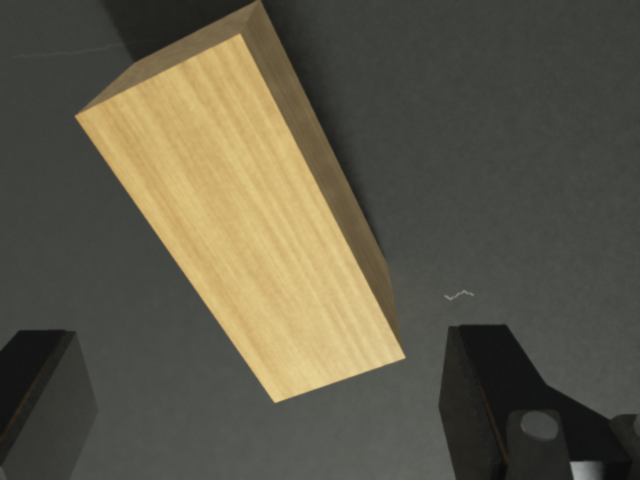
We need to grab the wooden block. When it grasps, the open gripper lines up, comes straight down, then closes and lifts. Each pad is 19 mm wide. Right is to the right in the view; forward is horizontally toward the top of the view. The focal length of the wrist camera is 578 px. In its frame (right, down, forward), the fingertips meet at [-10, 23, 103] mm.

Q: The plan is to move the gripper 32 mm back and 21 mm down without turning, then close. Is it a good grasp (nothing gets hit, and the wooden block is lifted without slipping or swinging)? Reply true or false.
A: false
